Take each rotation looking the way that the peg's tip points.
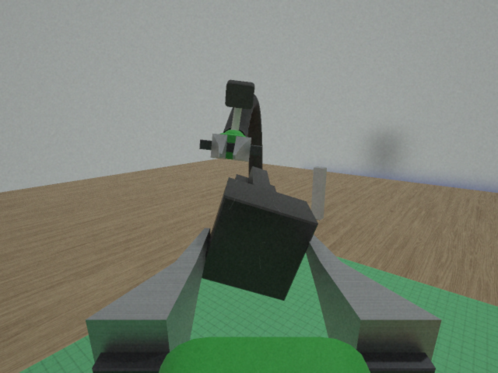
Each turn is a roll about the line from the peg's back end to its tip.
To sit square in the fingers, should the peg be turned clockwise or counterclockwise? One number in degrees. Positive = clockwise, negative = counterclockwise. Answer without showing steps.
-18.1
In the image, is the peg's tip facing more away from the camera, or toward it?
Away
